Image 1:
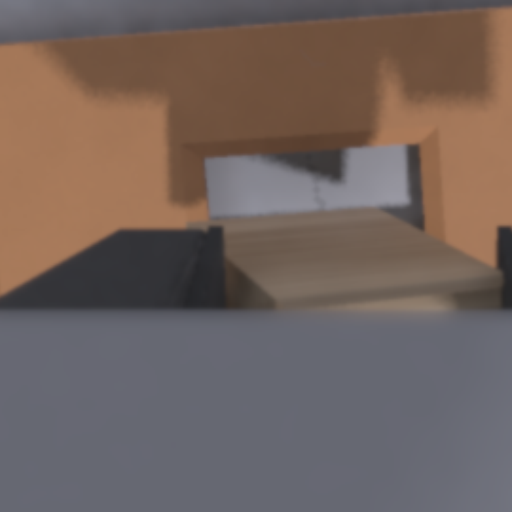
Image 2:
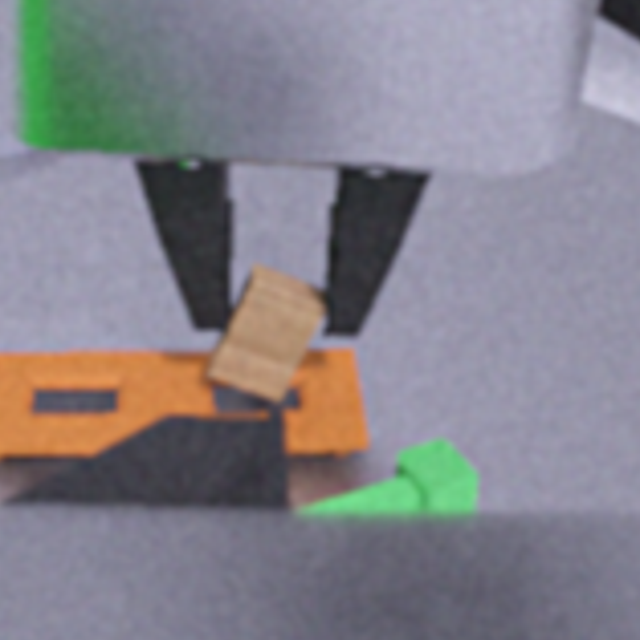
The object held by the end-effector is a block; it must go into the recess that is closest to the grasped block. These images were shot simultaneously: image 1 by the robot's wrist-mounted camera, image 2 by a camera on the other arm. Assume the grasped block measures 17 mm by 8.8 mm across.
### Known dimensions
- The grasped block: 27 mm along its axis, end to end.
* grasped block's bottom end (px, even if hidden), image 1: (280, 261)
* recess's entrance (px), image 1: (315, 216)
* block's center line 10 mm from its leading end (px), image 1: (318, 290)
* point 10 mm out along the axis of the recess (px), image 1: (309, 246)
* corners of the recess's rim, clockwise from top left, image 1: (200, 161), (420, 146), (428, 271), (212, 285)
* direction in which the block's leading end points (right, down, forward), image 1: [-0.36, -0.12, 0.93]
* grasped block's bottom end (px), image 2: (244, 379)
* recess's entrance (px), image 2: (256, 392)
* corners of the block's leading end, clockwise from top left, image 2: (212, 358), (276, 382), (276, 400), (210, 376)
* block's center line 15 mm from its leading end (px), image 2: (269, 326)
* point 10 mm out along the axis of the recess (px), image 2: (257, 356)
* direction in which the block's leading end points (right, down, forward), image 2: [-0.45, 0.80, 0.40]
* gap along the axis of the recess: 5 mm
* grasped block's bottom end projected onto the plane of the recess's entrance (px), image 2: (244, 399)
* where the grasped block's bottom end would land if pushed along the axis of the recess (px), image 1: (285, 245)

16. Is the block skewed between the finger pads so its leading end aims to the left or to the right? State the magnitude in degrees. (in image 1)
21 deg left

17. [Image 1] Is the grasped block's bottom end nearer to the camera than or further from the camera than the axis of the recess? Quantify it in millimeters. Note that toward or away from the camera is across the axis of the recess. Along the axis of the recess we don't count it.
3 mm further

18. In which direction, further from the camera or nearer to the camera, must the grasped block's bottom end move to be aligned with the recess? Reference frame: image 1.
nearer

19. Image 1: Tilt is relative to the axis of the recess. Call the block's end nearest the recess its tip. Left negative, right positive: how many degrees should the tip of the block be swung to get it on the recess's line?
21°

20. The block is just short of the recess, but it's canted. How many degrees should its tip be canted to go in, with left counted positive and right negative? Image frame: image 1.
-21°

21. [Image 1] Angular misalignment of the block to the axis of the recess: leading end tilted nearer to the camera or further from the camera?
further

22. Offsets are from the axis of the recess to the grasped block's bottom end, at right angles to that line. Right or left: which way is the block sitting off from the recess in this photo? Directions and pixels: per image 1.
left

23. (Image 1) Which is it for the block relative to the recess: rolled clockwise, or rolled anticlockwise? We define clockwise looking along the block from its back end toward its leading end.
clockwise

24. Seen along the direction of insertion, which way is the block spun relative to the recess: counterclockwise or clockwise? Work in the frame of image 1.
It's spun clockwise.

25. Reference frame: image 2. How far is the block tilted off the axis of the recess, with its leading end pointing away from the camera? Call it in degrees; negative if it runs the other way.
-1
